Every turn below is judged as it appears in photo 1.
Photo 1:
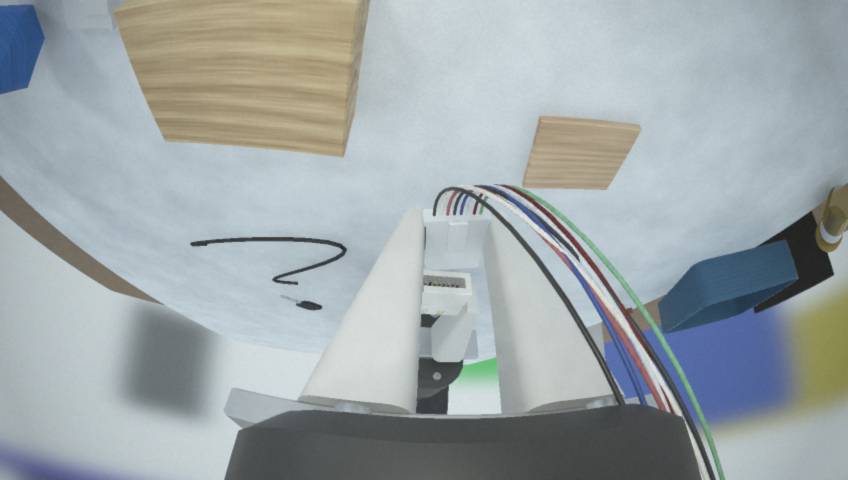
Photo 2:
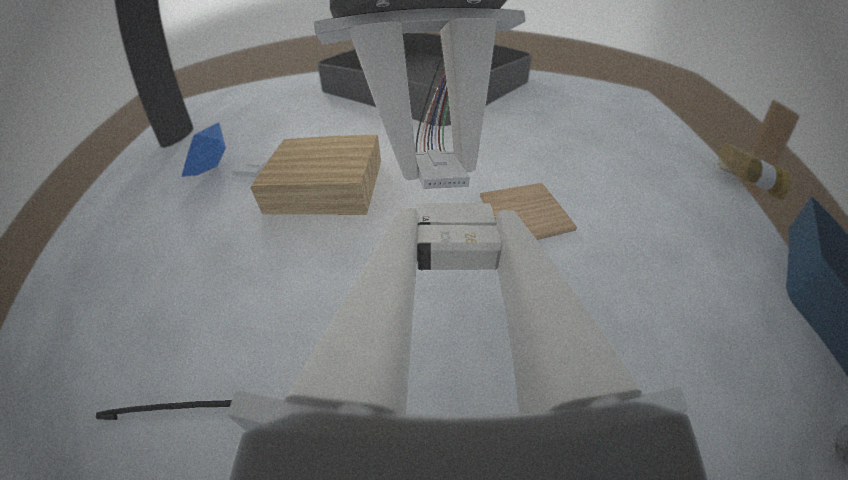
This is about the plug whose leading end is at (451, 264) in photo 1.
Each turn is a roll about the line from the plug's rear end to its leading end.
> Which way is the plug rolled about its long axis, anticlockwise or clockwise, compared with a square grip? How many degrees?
5 degrees anticlockwise
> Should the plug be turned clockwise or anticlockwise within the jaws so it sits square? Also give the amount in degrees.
5 degrees clockwise
